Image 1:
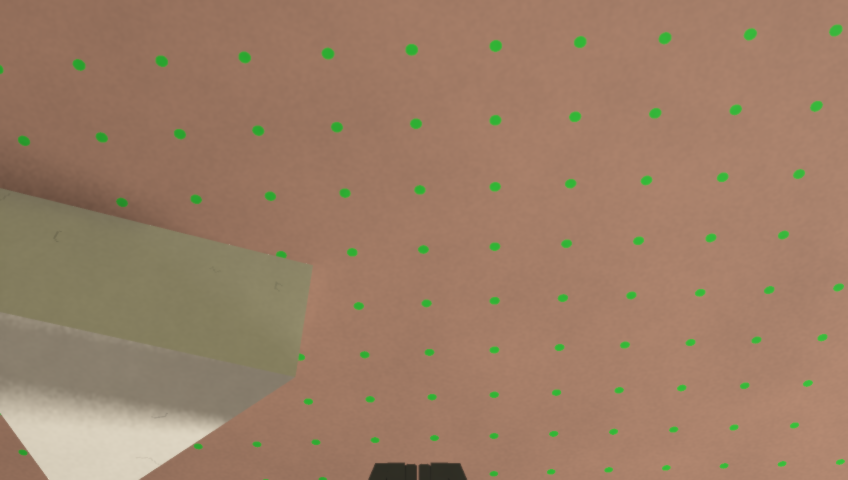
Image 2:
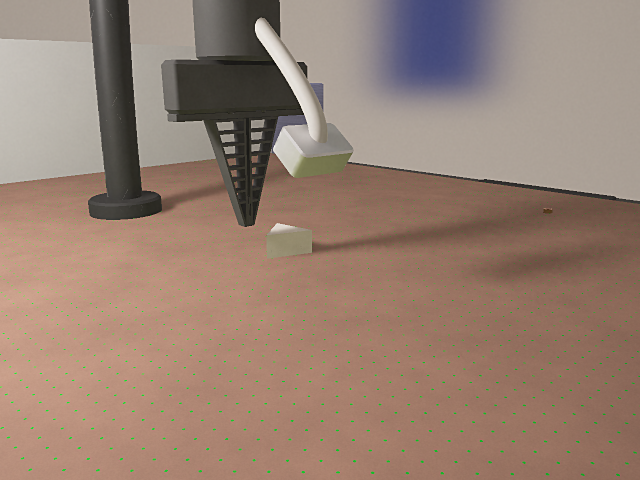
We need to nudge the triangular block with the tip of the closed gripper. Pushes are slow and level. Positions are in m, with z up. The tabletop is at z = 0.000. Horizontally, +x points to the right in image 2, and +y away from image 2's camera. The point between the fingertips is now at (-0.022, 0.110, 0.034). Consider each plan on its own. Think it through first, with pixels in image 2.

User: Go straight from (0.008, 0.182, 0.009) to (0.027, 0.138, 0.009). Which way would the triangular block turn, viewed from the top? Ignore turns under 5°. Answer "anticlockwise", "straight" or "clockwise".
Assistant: Center of mass: (285, 240)
Path: (284, 230) to (300, 242)
Looking along the push, its line passes 0.015 m left of the center of mass.
Pushing on the left turns it clockwise.
Answer: clockwise

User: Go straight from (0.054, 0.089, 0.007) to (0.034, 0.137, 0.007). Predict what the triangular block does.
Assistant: Center of mass: (285, 240)
Path: (328, 259) to (307, 244)
Looking along the push, its line passes 0.020 m right of the center of mass.
Pushing on the right turns it counterclockwise.
Answer: It slides, and turns counterclockwise by about 25° (seen from above).

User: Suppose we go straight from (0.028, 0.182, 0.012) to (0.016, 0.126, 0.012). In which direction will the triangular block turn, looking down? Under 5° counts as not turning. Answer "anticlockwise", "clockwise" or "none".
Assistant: Center of mass: (285, 240)
Path: (302, 228) to (289, 243)
Looking along the push, its line passes 0.006 m left of the center of mass.
Pushing on the left turns it clockwise.
Answer: clockwise

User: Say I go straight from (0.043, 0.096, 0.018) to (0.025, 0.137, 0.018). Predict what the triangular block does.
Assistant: Center of mass: (285, 240)
Path: (316, 245) to (298, 233)
Looking along the push, its line passes 0.012 m right of the center of mass.
Pushing on the right turns it counterclockwise.
Answer: It slides, and turns counterclockwise by about 30° (seen from above).

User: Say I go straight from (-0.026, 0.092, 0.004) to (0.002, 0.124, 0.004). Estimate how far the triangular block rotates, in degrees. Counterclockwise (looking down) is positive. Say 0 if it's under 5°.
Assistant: Center of mass: (285, 240)
Path: (241, 261) to (274, 251)
The line of the push goes through the center of mass.
That leaves almost no lever to turn it.
Answer: 0
